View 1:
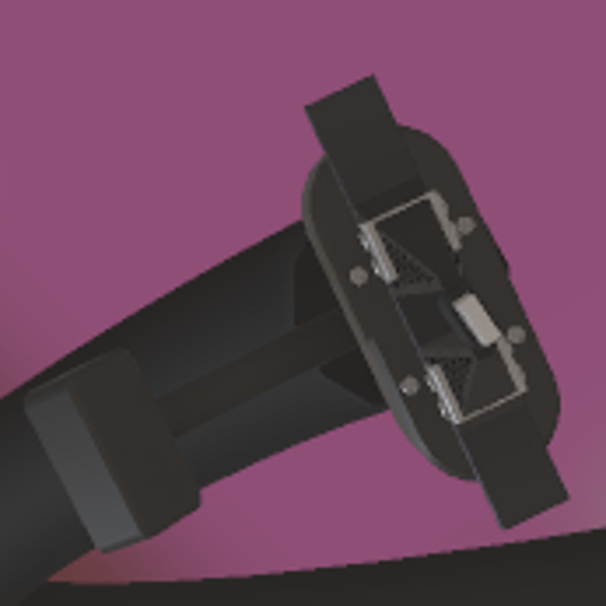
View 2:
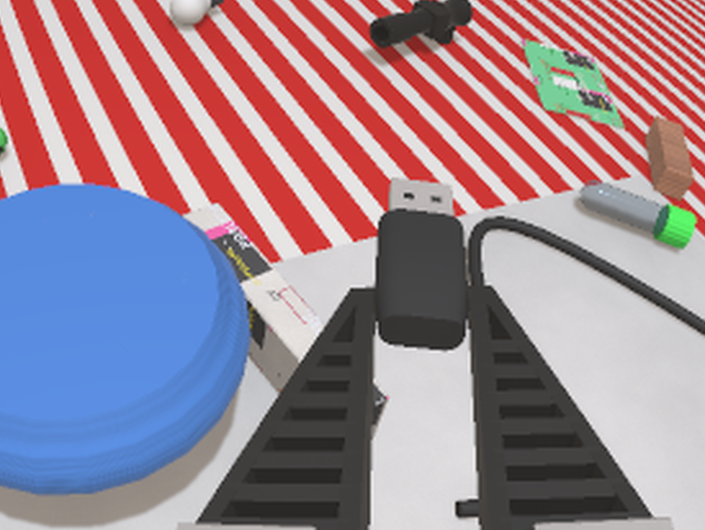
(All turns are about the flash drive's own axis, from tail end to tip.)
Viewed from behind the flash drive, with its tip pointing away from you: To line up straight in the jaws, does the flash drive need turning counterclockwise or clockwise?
Counterclockwise
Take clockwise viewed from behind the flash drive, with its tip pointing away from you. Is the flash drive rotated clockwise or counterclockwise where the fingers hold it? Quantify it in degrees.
10.0° clockwise
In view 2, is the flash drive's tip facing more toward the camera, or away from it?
Away
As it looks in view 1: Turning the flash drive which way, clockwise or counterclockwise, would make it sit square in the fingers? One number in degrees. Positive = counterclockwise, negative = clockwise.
-10.0
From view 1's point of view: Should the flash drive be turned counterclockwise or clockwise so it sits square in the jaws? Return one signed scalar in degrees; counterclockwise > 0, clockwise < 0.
-10.0
